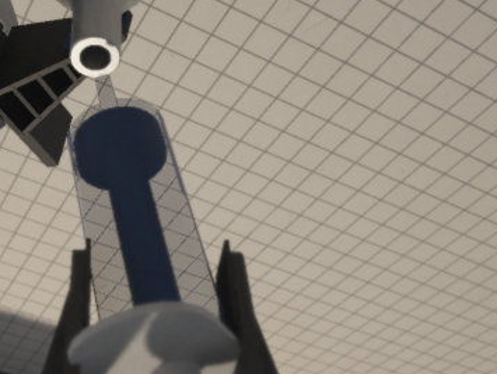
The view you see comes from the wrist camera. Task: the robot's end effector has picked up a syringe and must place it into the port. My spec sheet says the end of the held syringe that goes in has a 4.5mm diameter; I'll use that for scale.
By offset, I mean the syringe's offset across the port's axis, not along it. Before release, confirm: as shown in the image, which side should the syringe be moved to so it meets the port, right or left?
Left
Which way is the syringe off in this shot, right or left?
It's off to the right.
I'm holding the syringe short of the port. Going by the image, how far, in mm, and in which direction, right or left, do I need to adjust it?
2 mm, left
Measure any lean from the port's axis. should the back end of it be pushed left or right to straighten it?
left
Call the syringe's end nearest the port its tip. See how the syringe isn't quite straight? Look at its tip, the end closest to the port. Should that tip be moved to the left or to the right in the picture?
Right
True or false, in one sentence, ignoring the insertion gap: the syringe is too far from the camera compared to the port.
True, it is too far from the camera.
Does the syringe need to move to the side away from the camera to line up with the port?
No
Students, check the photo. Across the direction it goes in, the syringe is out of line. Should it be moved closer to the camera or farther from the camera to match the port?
Closer
